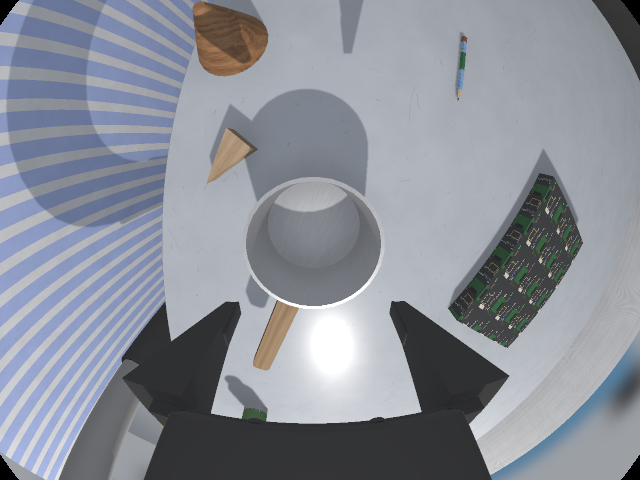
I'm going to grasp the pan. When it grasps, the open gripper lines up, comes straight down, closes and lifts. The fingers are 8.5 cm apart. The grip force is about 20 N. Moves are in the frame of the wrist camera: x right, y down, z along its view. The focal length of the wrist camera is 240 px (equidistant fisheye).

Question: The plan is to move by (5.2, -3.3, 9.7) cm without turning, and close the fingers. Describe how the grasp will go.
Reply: It's held firmly, and lifts cleanly.

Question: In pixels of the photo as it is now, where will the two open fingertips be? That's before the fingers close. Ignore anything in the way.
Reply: (326, 245) and (412, 244)

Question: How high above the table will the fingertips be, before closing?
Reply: 4.6 cm
